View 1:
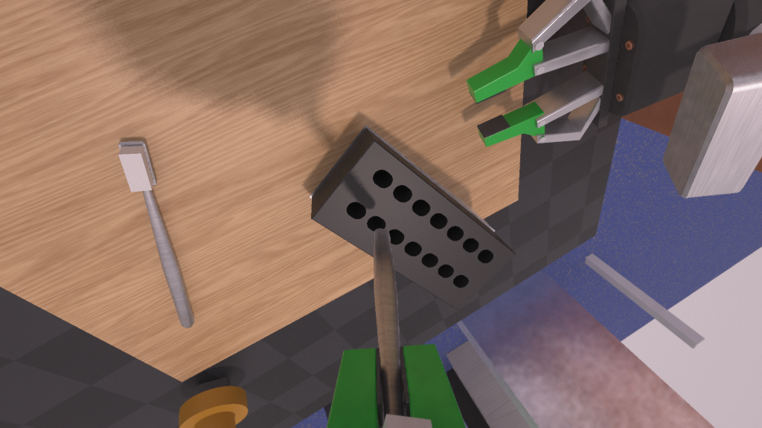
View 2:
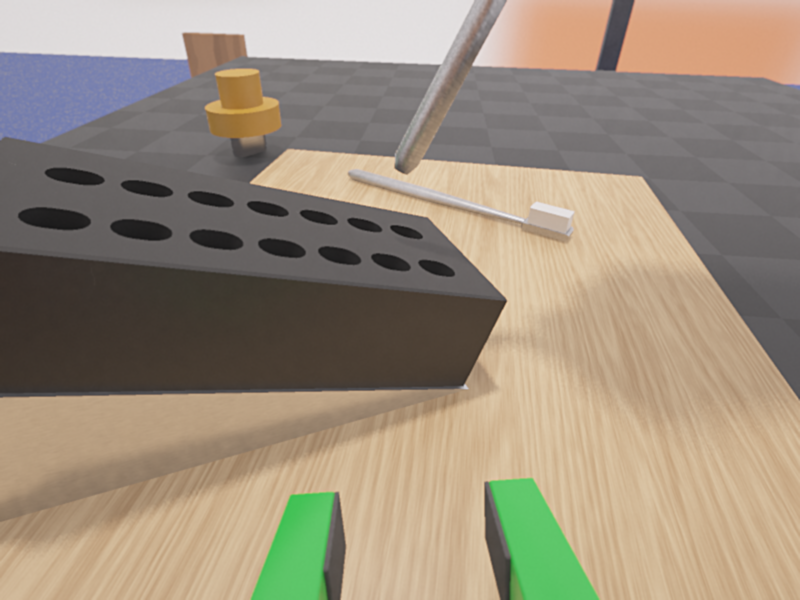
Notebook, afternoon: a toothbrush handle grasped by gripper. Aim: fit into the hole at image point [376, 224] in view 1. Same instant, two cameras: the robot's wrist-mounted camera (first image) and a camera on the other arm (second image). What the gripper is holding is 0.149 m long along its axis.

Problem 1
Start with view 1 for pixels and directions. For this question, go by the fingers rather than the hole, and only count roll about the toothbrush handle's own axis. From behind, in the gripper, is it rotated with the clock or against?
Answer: with

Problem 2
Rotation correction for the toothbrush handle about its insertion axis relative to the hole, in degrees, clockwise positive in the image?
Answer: +28

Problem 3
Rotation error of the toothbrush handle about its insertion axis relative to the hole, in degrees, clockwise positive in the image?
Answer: -28

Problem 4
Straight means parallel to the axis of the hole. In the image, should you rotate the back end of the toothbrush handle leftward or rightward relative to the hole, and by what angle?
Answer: Rightward, 6°

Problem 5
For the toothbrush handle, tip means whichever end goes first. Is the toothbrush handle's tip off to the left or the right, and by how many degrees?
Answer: The right, 6°

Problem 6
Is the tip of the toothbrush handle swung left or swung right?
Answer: It's swung right.

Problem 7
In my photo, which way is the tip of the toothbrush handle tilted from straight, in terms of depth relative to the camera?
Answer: Away from the camera

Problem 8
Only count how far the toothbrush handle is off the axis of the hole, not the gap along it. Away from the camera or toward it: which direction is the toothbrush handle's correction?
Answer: Away from the camera.
